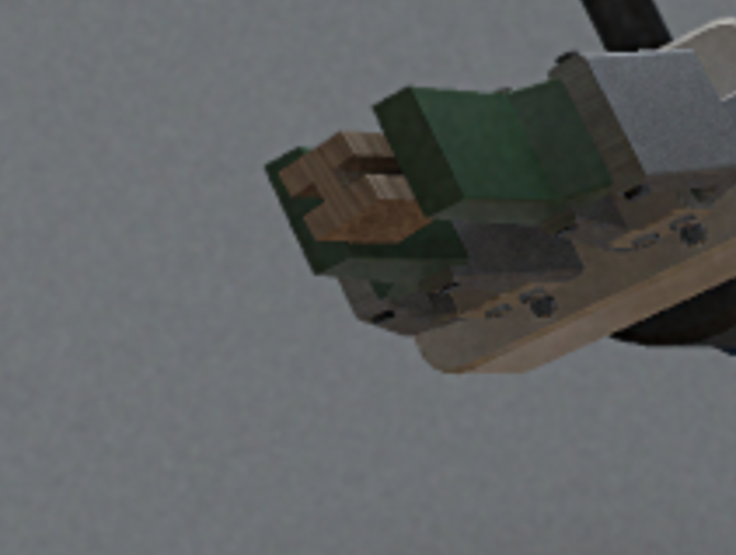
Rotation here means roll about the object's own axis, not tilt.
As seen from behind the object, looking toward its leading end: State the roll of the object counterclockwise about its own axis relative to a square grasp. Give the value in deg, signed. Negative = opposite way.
-5

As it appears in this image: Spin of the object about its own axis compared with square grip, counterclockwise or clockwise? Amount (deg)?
counterclockwise, 5 degrees
